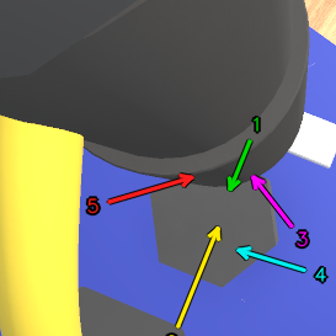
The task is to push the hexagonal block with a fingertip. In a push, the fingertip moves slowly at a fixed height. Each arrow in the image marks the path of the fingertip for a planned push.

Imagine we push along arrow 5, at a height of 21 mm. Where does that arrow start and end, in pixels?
From (109, 201) to (191, 177)

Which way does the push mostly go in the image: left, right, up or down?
right

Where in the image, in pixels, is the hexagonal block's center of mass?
(218, 218)

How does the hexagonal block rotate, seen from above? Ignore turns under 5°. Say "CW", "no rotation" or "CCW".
CW
